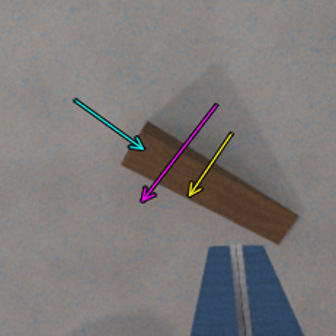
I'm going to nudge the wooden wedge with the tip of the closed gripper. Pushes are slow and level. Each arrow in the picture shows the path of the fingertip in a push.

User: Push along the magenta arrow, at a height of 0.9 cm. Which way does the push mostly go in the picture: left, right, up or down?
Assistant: down

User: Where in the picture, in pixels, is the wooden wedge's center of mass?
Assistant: (193, 175)

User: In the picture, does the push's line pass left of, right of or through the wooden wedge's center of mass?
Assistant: Left of it

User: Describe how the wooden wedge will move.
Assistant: It slides, and turns counterclockwise by about 45° (seen from above).
